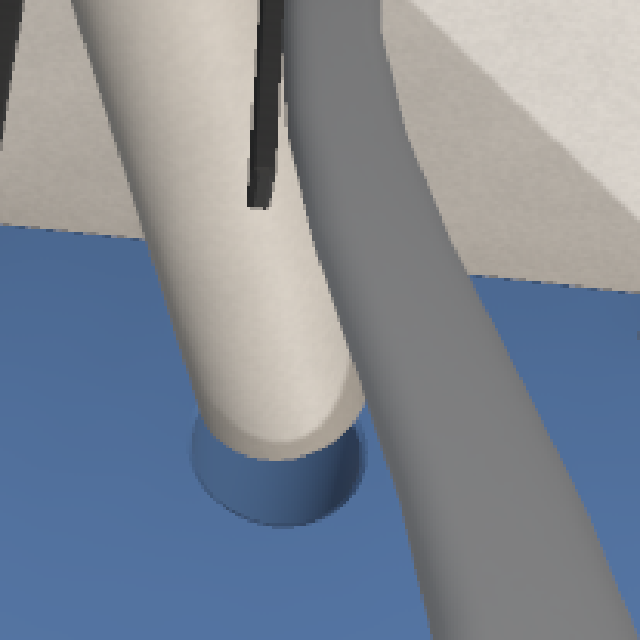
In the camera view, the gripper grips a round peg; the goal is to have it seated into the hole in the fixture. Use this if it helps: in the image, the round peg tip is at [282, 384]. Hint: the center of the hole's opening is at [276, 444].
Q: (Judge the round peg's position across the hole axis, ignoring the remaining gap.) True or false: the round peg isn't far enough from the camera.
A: True
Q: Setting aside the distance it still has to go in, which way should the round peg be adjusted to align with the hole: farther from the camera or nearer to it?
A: Farther
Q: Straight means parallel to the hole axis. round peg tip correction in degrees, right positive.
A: -15
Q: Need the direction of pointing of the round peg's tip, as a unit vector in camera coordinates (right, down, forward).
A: [0.19, 0.72, 0.66]
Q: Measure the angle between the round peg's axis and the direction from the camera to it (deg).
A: 35 degrees
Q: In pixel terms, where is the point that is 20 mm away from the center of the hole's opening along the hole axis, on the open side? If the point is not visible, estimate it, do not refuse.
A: [302, 321]
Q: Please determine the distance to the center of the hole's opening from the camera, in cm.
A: 22.3 cm
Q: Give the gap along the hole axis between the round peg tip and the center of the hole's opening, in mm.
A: 15.1 mm
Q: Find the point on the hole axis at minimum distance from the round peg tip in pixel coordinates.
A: [295, 353]
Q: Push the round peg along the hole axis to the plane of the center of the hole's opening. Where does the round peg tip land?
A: [263, 474]
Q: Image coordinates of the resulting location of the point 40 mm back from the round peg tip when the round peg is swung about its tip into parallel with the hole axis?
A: [342, 90]
